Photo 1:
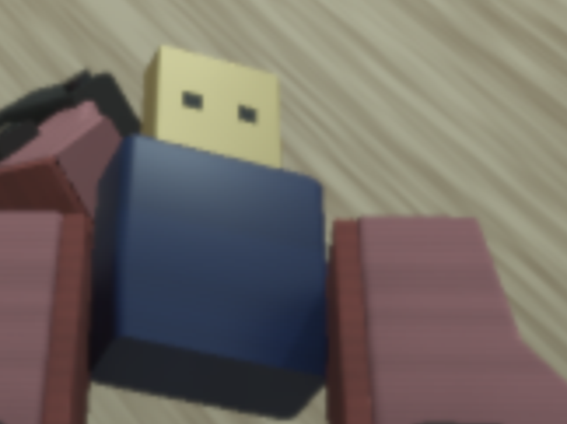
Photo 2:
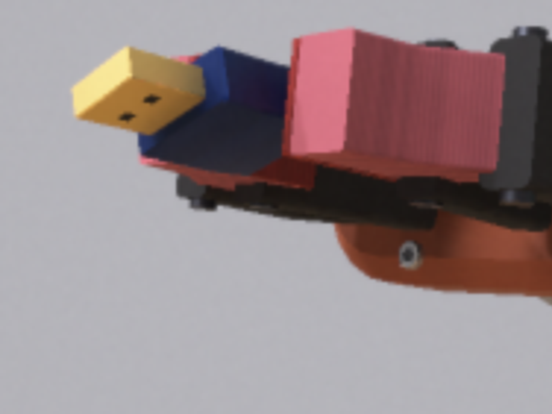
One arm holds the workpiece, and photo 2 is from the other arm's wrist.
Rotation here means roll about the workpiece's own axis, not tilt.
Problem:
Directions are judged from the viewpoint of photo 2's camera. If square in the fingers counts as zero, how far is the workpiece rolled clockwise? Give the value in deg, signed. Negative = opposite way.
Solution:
-21
